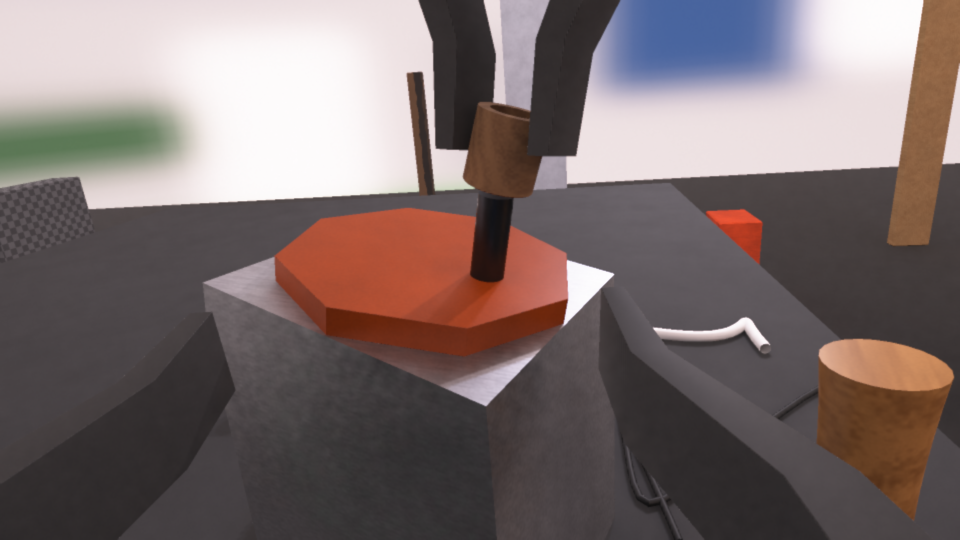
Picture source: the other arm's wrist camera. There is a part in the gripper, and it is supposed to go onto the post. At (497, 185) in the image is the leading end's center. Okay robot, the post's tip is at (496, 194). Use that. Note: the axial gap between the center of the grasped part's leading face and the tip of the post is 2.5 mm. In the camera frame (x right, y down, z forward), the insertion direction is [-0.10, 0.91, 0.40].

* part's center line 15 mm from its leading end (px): (510, 130)
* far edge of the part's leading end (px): (498, 175)
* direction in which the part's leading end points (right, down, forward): [-0.22, 0.88, 0.41]
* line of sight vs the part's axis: 74.2 degrees
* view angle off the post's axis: 74.2 degrees
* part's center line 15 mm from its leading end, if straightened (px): (503, 129)
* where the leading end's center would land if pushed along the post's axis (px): (496, 194)
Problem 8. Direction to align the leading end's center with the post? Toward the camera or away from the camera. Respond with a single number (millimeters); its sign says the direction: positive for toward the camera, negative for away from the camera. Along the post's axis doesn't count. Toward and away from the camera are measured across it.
0.0
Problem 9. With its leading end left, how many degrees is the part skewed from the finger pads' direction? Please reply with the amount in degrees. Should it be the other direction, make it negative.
13.8
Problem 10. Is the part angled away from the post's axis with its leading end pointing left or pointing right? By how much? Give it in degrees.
left, 6.7 degrees
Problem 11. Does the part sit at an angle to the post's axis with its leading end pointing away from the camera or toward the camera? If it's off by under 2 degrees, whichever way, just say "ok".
ok
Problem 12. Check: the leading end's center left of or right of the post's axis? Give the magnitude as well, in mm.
0.0 mm
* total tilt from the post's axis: 6.8 degrees
